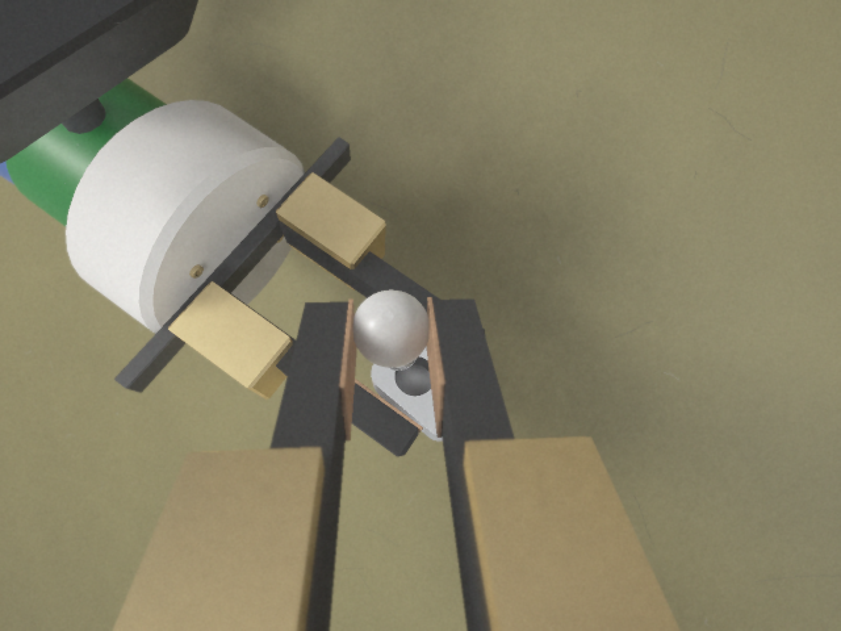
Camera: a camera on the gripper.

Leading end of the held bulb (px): [398, 352]
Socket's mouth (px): [414, 375]
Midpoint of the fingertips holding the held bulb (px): [391, 323]
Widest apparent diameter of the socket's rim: 41 px
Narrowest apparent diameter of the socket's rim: 40 px
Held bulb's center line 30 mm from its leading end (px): [389, 322]
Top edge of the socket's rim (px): [415, 356]
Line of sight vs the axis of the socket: 12 degrees
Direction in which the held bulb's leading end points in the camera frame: [0.04, 0.32, 0.95]
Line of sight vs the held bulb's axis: 15 degrees
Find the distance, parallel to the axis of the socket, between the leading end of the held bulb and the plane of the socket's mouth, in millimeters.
Can't tell exactly when looking along the axis: about 8 to 25 mm. A look from the side would help.
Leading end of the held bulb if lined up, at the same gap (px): [416, 365]
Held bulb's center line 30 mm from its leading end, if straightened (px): [399, 322]
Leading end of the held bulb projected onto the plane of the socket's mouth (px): [398, 363]
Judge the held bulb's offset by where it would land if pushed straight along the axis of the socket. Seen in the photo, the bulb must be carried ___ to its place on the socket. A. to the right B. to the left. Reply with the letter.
A
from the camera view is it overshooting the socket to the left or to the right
to the left
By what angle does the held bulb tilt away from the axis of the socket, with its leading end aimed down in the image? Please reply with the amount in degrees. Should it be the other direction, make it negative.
0
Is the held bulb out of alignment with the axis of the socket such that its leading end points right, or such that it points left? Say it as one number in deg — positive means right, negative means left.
5
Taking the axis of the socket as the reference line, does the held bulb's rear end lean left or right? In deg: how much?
Left, 5 degrees
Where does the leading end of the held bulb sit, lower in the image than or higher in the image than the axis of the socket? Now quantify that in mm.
Higher, 4.1 mm
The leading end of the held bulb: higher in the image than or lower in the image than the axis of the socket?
Higher
